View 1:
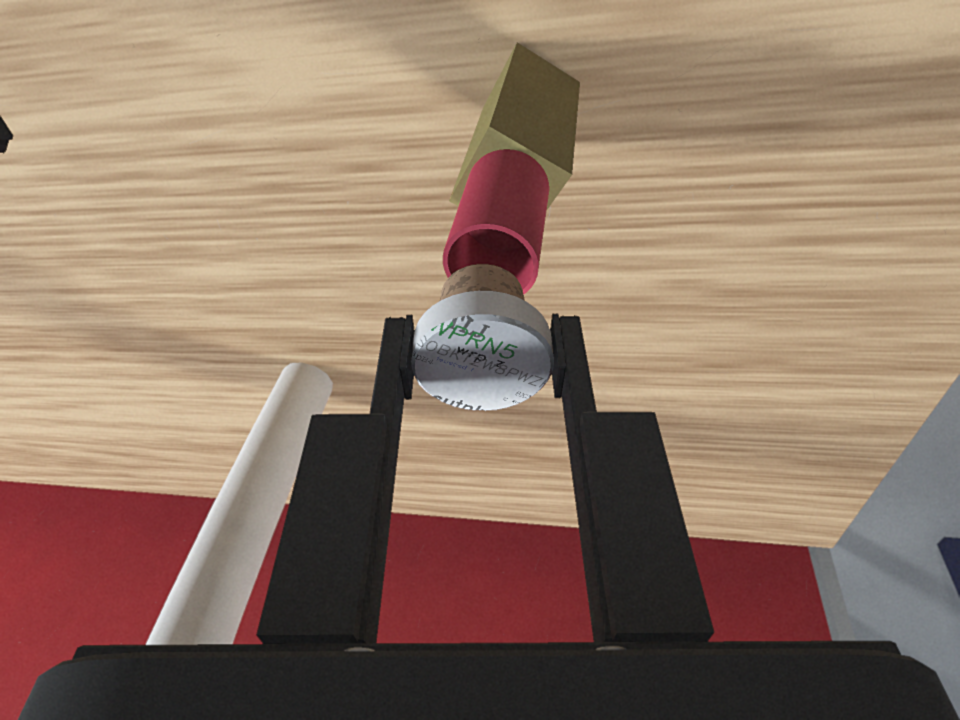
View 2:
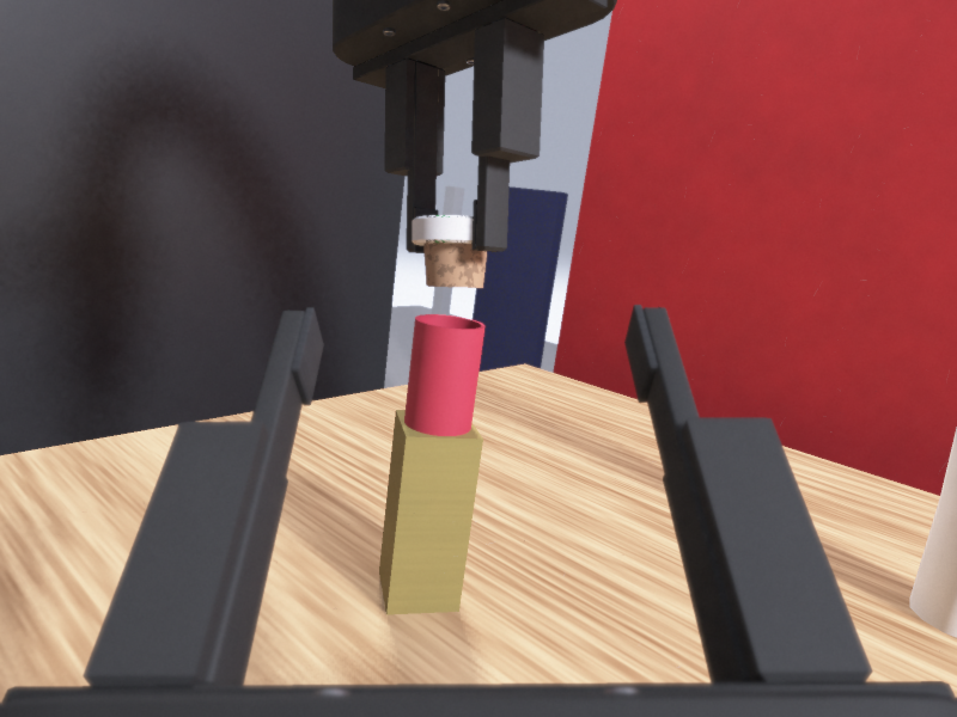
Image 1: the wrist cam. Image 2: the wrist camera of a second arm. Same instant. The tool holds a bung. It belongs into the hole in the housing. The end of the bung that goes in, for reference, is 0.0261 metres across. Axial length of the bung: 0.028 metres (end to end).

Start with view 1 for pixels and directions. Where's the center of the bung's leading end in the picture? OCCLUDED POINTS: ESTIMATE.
(482, 297)

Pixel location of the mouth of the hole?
(490, 266)

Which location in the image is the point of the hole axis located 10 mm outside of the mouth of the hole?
(485, 286)

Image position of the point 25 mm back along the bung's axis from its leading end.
(482, 361)

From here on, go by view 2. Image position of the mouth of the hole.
(450, 321)

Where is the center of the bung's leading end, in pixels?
(454, 287)

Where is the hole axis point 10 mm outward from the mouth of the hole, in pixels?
(453, 298)

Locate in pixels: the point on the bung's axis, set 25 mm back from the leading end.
(456, 226)

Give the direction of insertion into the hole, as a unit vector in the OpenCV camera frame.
[-0.13, 0.96, 0.24]

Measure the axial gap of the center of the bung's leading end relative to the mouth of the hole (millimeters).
14.8 mm

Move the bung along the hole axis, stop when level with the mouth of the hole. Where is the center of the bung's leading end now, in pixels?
(450, 321)

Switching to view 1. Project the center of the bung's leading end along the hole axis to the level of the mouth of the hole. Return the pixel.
(489, 265)

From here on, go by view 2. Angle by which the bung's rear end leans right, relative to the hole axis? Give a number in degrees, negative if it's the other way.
-5

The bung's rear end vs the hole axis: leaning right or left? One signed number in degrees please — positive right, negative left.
-5

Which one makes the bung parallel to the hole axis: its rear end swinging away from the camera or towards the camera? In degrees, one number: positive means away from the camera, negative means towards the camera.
-7

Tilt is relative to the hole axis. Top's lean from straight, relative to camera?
7° away from the camera.

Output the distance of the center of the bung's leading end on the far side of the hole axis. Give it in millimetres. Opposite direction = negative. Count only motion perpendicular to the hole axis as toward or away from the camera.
-0.1

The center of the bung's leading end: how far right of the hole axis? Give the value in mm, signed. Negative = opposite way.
0.1
